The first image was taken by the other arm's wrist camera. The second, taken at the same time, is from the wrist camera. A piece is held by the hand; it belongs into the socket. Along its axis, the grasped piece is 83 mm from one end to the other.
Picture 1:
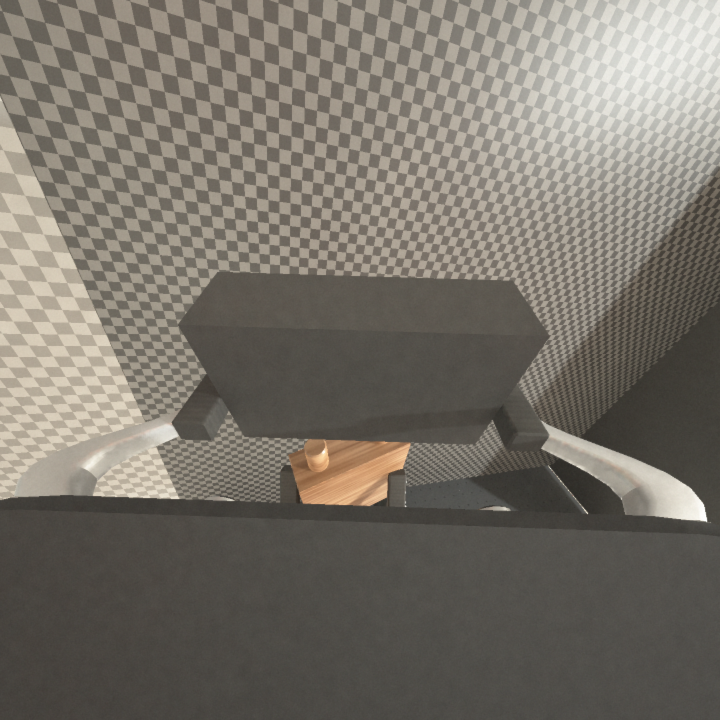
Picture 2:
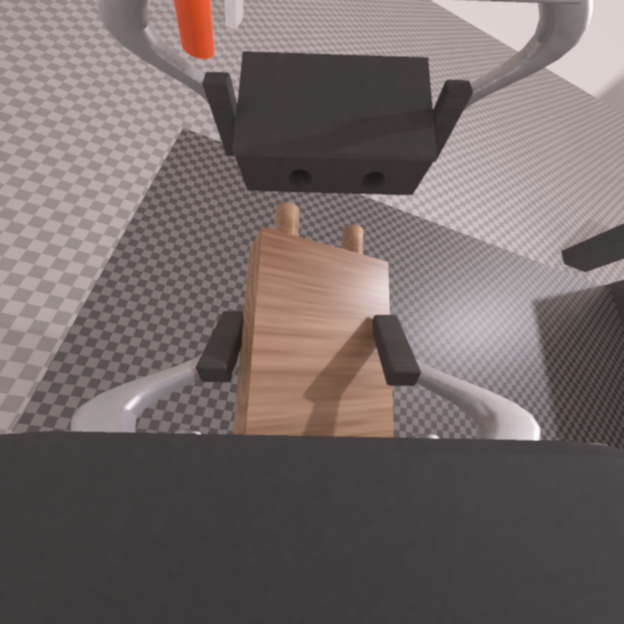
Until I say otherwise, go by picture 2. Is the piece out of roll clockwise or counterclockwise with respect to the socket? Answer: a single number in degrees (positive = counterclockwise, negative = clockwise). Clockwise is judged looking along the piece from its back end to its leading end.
-26
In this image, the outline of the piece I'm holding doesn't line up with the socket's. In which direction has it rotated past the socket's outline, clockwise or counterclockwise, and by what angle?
Clockwise, 26°.
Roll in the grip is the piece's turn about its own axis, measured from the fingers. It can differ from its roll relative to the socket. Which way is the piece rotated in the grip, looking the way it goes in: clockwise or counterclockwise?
clockwise
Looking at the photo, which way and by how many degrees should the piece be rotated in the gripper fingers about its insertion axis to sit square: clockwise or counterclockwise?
counterclockwise, 26°
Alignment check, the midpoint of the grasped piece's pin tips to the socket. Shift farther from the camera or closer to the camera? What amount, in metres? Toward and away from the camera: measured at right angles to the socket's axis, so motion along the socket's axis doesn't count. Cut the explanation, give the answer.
Closer, 0.0012 m
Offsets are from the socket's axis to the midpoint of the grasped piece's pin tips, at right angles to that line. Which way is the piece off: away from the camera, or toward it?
away
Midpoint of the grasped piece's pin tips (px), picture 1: (350, 431)
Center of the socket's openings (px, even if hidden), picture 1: (365, 412)
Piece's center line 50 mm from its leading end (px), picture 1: (350, 478)
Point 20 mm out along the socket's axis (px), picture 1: (364, 439)
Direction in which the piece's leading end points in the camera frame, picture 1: [0.02, -0.69, -0.72]
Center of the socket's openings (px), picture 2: (336, 179)
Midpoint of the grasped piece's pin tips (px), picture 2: (322, 219)
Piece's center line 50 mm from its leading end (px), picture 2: (319, 344)
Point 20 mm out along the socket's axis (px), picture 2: (336, 223)
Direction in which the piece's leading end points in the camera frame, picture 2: [0.03, -0.98, 0.20]
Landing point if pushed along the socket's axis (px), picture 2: (322, 182)
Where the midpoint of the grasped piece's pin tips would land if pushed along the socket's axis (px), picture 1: (350, 407)
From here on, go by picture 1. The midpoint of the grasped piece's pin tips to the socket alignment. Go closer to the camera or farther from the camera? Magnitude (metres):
Closer, 0.0017 m
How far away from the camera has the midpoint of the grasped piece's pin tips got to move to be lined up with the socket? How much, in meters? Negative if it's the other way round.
-0.0017
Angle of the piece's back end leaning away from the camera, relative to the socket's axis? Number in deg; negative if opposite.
0
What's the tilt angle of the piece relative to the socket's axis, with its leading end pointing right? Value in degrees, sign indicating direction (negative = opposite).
0
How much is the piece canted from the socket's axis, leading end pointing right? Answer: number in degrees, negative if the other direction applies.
0
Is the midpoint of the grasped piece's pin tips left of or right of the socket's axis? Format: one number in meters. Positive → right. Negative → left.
-0.0057
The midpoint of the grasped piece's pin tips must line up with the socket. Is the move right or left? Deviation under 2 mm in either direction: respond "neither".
Right
